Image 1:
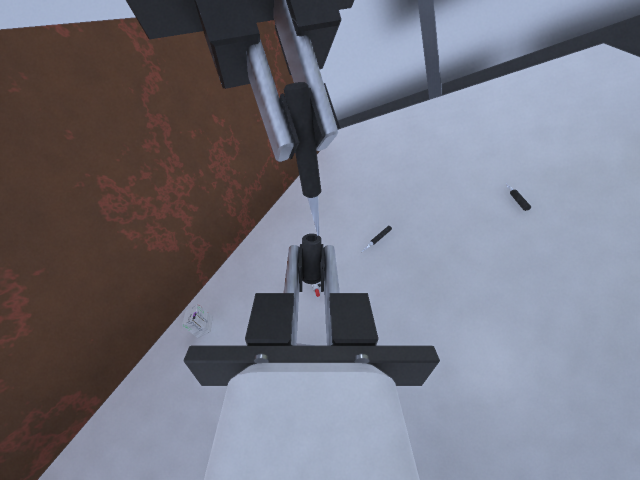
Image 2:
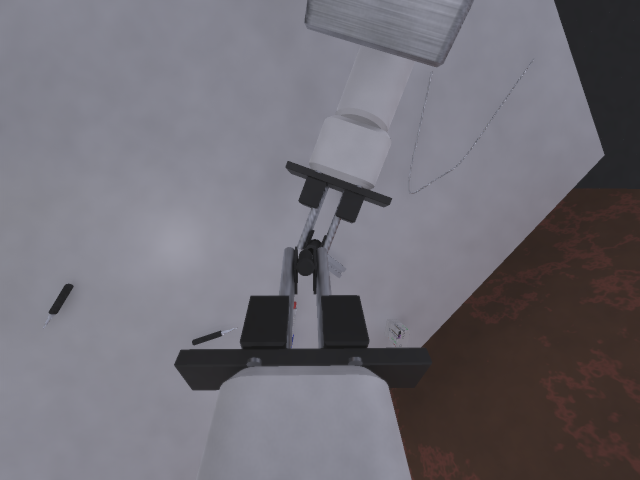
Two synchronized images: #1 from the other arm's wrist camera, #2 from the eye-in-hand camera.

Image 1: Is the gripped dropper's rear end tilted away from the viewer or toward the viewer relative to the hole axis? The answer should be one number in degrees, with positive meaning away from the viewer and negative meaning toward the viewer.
-6.6
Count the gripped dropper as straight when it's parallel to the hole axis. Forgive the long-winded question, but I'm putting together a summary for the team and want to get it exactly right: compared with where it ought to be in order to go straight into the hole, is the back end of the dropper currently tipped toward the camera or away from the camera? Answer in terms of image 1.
Toward
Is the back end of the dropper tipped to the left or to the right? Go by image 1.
left
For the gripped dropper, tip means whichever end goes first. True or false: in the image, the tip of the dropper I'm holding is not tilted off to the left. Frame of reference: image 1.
True
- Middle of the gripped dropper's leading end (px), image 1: (318, 234)
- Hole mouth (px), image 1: (311, 238)
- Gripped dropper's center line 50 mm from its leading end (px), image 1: (303, 138)
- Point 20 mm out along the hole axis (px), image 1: (311, 204)
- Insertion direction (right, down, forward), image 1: [0.00, 0.83, 0.55]
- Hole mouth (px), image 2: (310, 251)
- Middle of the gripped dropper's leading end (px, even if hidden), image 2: (305, 251)
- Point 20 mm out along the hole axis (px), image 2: (306, 256)
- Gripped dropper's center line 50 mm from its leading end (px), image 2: (305, 261)
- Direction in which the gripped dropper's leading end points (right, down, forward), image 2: [-0.03, -0.05, 1.00]
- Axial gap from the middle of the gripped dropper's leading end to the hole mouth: 2 mm
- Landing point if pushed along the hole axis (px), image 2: (305, 251)
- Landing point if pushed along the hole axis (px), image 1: (318, 237)
